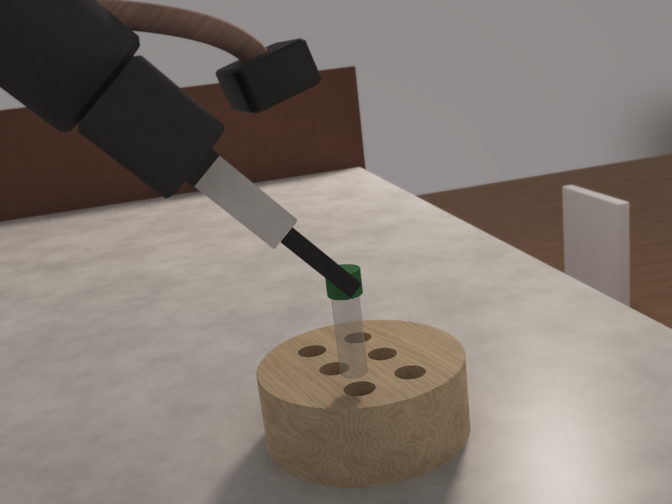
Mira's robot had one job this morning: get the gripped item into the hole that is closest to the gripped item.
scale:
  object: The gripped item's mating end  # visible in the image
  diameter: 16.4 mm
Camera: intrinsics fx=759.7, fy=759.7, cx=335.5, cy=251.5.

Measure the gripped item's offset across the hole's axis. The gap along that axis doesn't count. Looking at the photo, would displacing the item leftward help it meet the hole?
No

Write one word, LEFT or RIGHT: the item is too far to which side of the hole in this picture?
LEFT
